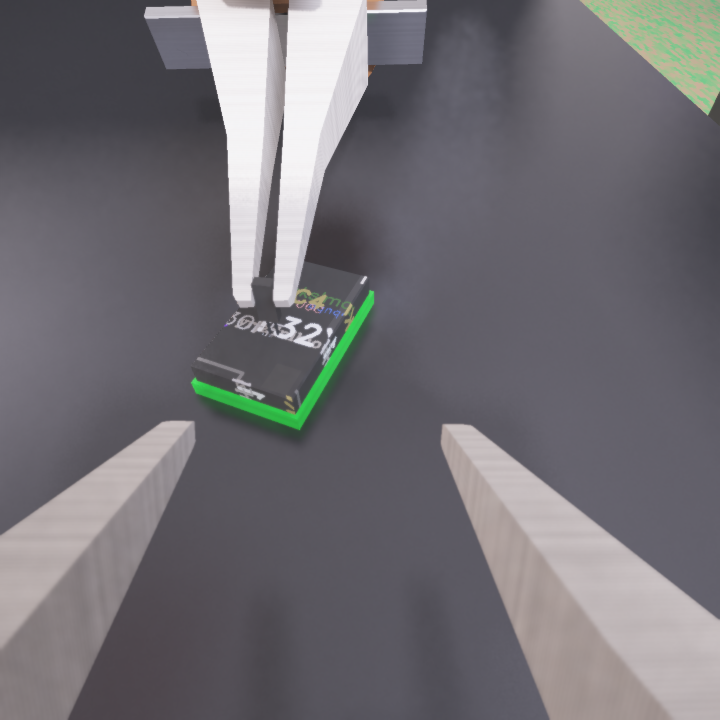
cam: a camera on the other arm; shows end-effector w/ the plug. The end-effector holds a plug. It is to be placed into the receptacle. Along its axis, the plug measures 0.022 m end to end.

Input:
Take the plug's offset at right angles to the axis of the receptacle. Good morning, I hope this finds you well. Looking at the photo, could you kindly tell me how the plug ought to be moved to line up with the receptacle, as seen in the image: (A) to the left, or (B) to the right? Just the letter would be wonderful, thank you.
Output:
A

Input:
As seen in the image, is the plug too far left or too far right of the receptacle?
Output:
Too far right

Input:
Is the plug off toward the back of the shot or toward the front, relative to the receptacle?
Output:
Toward the front

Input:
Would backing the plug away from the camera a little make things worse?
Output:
No

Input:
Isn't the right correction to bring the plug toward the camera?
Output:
No
